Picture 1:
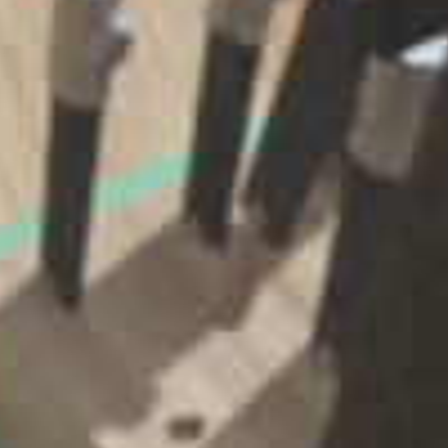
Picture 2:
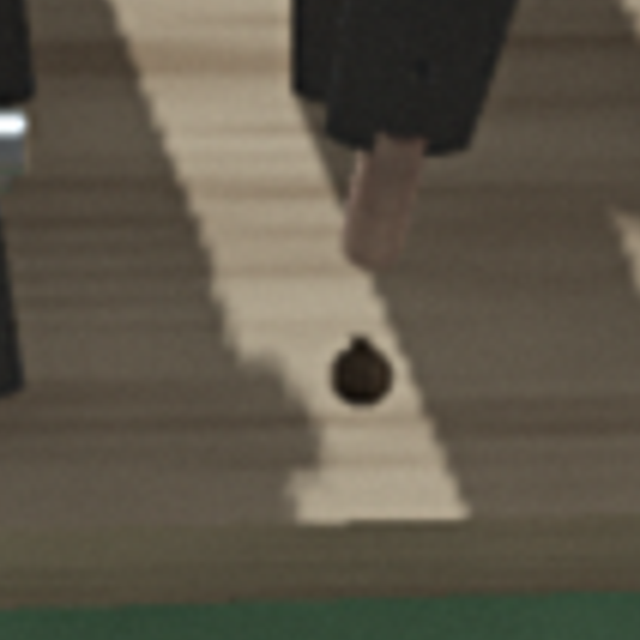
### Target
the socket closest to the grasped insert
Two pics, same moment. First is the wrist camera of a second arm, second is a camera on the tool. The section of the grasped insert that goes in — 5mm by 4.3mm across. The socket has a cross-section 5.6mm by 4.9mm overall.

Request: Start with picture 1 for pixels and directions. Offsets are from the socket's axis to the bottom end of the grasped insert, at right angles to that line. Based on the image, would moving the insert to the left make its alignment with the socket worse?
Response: No
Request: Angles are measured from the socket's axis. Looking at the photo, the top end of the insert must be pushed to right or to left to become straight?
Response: left
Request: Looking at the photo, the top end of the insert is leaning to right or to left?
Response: right
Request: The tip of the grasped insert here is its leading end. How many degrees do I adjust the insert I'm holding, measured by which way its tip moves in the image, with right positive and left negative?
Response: 7°
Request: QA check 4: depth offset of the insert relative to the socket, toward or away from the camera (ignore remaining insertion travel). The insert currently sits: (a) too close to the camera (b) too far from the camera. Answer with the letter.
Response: b
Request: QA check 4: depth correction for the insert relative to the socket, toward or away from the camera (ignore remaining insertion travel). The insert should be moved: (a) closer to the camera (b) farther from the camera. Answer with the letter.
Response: a
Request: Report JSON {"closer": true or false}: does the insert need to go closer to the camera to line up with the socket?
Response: {"closer": true}
